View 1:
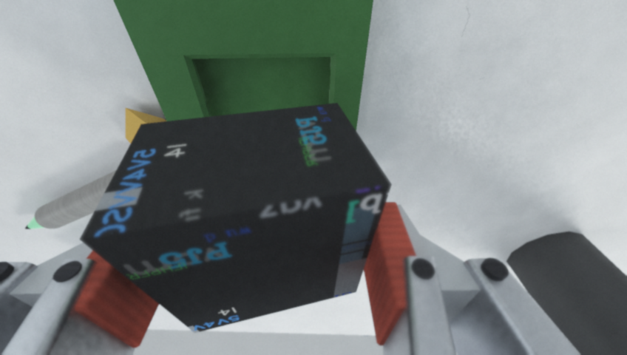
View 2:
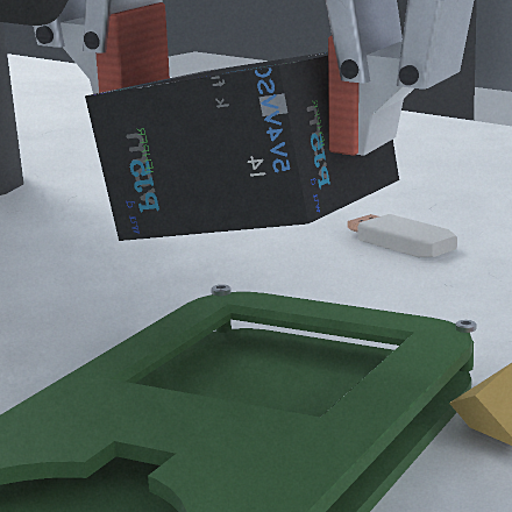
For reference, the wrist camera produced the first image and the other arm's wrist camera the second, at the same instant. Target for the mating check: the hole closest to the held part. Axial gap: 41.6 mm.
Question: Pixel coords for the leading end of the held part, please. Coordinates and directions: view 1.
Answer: (260, 180)
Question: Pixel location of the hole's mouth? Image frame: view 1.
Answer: (269, 122)
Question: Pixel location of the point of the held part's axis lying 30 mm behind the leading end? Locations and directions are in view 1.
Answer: (267, 252)
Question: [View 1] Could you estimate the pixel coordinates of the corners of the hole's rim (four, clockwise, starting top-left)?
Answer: (190, 60), (331, 58), (326, 167), (224, 170)
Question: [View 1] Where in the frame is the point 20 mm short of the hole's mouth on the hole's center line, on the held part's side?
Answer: (265, 144)
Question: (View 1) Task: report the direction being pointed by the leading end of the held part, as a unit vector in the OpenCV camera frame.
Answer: [-0.23, -0.67, 0.70]
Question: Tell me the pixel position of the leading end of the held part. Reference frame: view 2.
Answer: (264, 209)
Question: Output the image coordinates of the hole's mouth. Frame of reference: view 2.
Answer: (269, 354)
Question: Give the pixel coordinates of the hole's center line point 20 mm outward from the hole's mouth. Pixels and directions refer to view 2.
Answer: (265, 287)
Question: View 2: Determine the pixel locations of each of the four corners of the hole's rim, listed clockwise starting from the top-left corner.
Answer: (120, 377), (230, 306), (405, 333), (317, 412)
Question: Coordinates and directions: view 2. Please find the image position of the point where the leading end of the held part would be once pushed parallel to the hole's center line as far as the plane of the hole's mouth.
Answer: (271, 352)
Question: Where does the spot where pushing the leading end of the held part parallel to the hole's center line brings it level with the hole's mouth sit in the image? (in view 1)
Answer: (270, 126)
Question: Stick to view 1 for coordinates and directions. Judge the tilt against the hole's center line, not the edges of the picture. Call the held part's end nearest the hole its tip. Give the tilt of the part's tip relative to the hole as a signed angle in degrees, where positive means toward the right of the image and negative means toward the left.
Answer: -11°
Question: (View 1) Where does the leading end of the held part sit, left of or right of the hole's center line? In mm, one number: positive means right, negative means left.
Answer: +0.6
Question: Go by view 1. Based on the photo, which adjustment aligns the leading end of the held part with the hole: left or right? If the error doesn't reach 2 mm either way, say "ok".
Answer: ok
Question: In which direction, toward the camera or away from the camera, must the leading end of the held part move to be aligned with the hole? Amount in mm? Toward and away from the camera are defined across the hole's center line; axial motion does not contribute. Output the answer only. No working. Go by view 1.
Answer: Toward, 1.6 mm
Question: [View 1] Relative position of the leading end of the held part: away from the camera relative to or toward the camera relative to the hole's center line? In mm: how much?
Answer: Away, 1.6 mm
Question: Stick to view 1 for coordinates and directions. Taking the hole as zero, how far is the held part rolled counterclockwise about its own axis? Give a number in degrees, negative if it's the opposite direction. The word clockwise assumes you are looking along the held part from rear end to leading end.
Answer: 0
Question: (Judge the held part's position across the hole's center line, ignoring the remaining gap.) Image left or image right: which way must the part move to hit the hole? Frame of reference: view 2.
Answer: Image left
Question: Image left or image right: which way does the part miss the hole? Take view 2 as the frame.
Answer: Image right
